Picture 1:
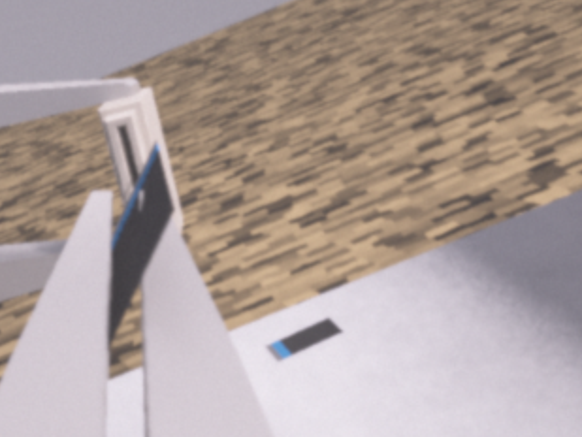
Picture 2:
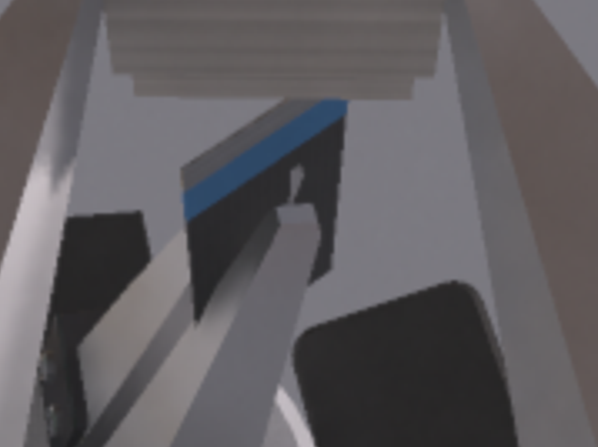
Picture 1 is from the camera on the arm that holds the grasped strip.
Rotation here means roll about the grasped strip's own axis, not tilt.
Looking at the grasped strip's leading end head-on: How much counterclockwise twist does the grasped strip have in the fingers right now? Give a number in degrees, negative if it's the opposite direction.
24
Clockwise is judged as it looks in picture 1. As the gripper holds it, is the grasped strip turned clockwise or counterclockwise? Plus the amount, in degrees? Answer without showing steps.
clockwise, 24°
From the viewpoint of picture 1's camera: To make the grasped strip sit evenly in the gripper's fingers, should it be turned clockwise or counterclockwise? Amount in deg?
counterclockwise, 24°
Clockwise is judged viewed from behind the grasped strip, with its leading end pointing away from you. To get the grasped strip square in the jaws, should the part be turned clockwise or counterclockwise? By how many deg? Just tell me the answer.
counterclockwise, 24°
